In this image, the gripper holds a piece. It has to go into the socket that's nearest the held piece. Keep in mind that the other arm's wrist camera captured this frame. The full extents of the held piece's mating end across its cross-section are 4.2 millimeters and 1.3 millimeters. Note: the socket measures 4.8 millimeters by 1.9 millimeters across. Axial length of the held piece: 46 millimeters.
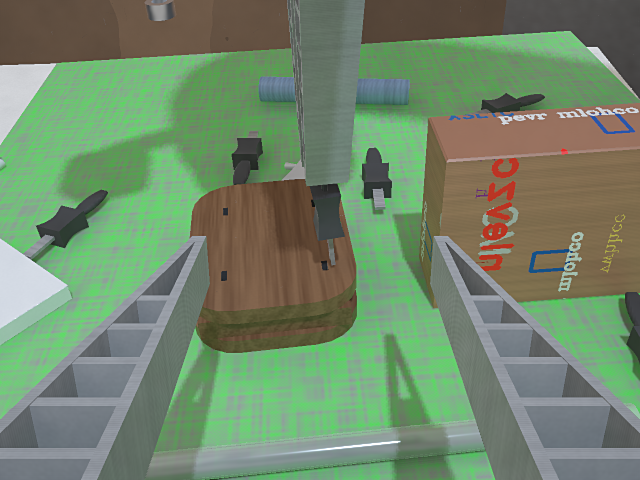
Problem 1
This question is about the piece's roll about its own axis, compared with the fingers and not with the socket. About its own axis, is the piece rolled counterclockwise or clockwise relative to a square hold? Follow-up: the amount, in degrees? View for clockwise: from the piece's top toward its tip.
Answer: Hard to tell from this view: probably between 24.0° clockwise and 4.0° counterclockwise. I'd look again from closer, or from another side.
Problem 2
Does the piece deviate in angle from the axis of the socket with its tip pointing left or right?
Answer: Right
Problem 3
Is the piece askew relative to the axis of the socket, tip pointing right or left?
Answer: Right
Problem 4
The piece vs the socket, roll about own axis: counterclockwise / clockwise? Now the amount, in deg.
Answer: Hard to tell from this view: probably between 2.0° clockwise and 26.0° counterclockwise. A closer look or another angle would help.
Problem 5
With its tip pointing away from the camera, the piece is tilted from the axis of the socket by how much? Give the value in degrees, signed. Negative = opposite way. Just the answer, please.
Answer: -2.4
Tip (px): (332, 261)
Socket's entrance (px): (324, 265)
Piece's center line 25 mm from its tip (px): (325, 195)
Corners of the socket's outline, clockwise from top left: (320, 261), (326, 260), (328, 270), (322, 270)
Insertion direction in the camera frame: [0.05, 0.78, 0.62]
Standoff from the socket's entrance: 1.6 mm
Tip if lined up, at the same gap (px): (324, 261)
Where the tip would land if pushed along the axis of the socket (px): (332, 265)
